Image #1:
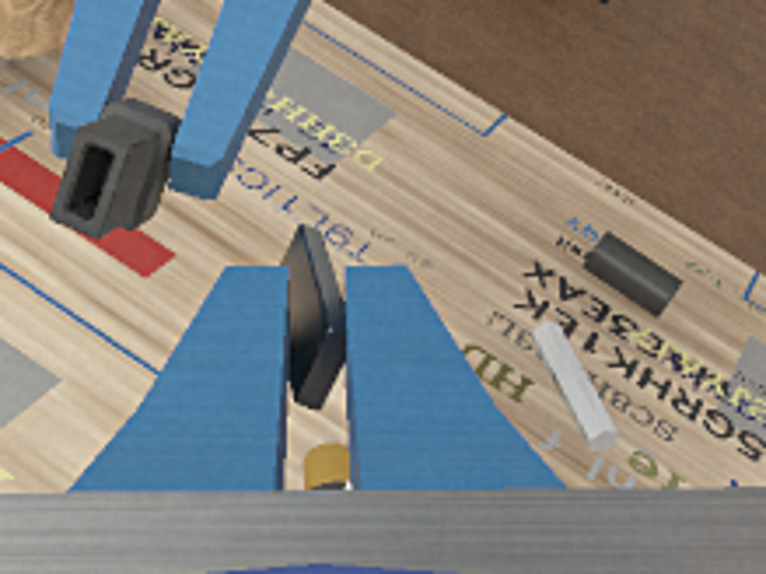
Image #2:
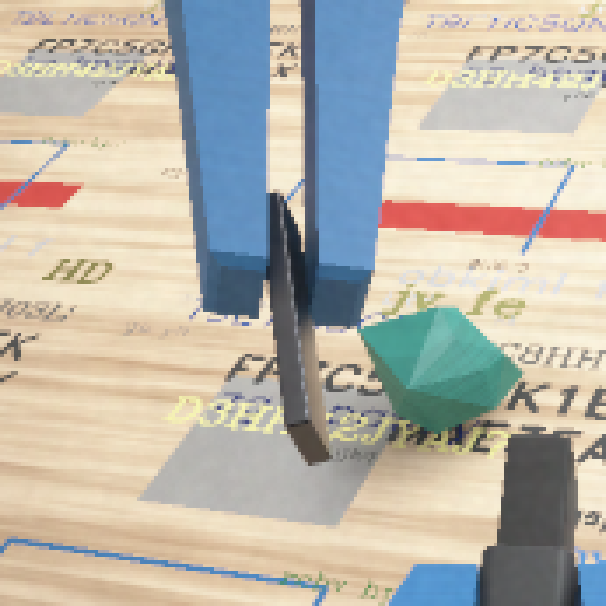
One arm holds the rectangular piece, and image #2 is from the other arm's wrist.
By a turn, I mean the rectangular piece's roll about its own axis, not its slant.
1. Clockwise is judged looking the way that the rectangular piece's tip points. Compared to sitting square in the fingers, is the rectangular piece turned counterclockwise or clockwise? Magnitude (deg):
Clockwise, 26°
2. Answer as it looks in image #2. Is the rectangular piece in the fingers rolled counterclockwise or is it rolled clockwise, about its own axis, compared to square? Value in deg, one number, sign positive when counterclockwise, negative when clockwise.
26
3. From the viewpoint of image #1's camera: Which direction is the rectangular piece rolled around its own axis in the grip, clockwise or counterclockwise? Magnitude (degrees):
Clockwise, 26°
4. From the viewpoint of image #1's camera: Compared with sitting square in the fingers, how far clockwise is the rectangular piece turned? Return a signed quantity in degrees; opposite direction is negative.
26
